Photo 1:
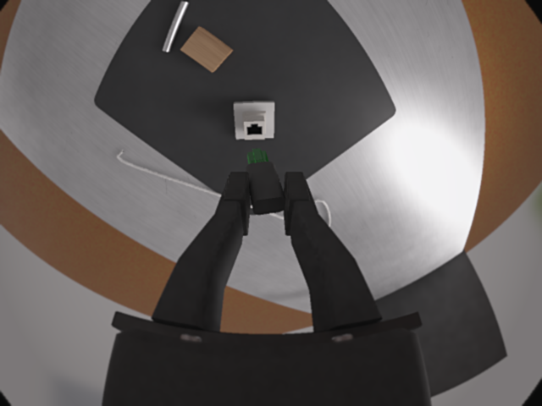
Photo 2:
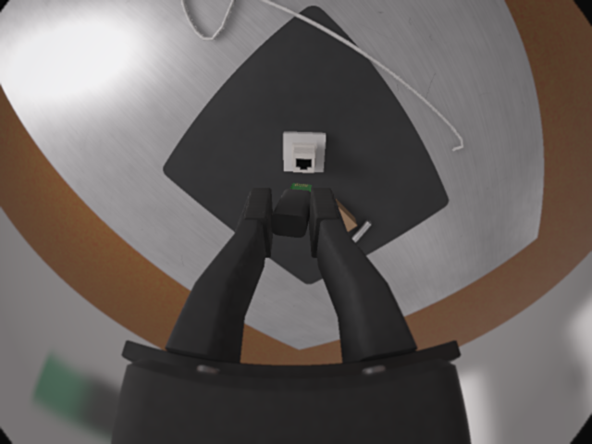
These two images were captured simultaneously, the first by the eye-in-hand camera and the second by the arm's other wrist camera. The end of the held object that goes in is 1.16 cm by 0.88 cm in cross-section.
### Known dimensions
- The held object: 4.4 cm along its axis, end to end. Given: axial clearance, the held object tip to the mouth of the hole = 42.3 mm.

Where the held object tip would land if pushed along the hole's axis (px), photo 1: (255, 130)
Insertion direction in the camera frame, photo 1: [-0.06, -0.67, 0.74]
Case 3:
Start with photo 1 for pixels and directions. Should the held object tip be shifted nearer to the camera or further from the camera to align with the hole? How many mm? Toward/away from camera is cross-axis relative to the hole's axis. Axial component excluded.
0.0 mm
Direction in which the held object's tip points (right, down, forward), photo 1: [-0.18, -0.74, 0.65]
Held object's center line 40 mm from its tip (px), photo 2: (289, 221)
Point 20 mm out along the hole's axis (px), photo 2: (303, 173)
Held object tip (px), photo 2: (301, 188)
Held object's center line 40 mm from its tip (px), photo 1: (268, 200)
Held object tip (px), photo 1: (256, 155)
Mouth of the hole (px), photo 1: (254, 130)
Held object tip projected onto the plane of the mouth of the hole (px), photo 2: (302, 163)
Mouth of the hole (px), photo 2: (303, 163)
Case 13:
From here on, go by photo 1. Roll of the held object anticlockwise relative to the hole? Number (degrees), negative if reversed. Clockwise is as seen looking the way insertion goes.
0.0
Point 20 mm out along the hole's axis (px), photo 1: (254, 140)
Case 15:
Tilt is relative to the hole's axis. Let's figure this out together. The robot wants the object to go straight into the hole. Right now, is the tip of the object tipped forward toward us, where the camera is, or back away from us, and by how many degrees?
Forward toward us, 5.9 degrees.
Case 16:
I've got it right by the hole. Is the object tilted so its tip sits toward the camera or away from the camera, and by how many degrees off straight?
Tip toward the camera, 5.9°
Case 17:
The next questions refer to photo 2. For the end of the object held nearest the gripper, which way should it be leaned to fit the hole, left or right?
right
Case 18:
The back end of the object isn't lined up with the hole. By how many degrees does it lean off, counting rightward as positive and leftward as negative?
-7.2°
